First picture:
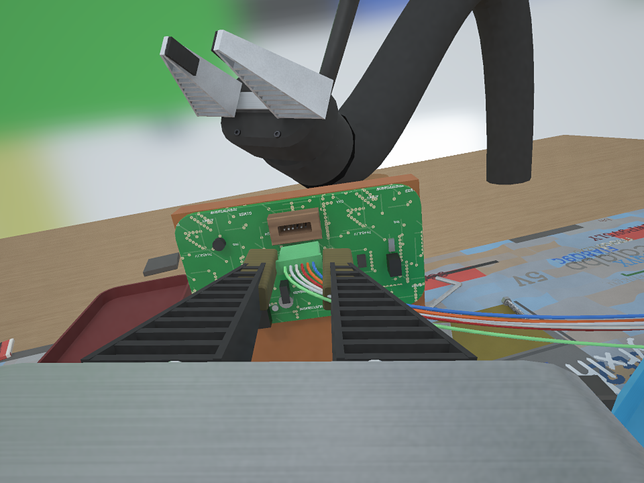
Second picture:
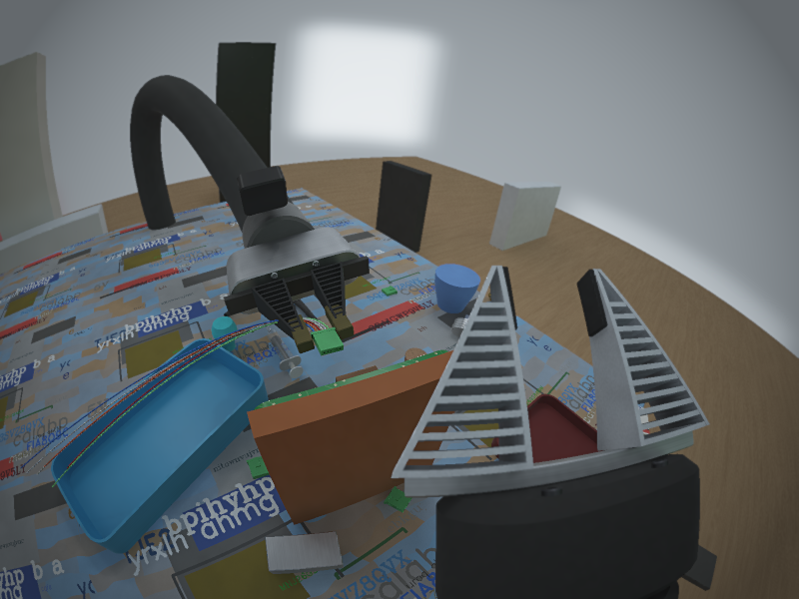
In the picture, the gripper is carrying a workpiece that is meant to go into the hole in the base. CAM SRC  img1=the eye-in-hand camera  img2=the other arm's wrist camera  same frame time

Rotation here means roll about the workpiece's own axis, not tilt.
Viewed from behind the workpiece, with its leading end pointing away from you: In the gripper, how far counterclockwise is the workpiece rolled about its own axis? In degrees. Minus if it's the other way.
+9
